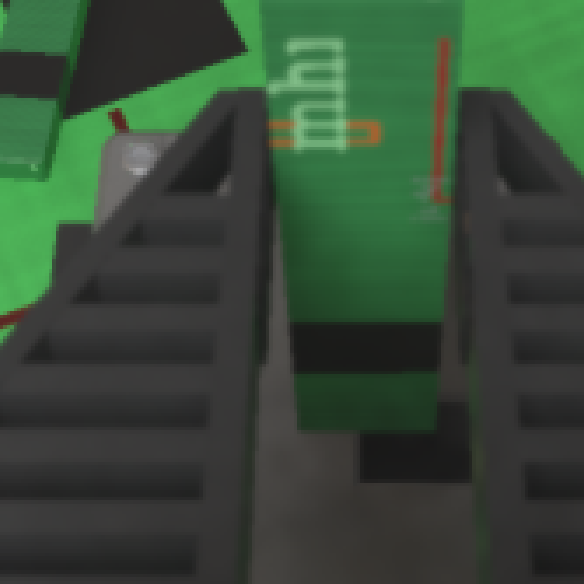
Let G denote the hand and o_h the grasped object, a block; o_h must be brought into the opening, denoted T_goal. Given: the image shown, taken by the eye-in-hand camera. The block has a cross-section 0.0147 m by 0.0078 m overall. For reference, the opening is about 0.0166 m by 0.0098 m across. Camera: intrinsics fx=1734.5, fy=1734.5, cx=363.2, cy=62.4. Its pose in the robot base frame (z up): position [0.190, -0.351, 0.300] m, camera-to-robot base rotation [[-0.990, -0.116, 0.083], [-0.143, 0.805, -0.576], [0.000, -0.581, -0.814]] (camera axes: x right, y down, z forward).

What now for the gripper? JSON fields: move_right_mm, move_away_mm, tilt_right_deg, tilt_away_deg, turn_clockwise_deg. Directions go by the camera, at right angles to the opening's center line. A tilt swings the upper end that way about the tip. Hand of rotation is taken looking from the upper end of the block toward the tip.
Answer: {"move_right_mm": 7.6, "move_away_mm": 0.1, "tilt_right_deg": 0, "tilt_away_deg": 0, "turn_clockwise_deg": 0}

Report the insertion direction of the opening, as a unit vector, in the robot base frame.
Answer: [0.00, 0.00, -1.00]

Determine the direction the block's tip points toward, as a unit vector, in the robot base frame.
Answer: [-0.01, -0.01, -1.00]

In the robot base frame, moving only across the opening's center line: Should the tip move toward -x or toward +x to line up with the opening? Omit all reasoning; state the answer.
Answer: -x
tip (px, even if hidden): (366, 401)
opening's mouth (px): (433, 439)
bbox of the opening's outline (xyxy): [360, 399, 509, 481]
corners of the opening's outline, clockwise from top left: (360, 399), (505, 399), (509, 481), (360, 480)
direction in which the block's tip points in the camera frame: [0.01, 0.58, 0.82]
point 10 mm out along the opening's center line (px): (437, 402)
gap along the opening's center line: 10 mm
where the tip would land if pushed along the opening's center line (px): (366, 437)
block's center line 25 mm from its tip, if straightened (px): (367, 292)
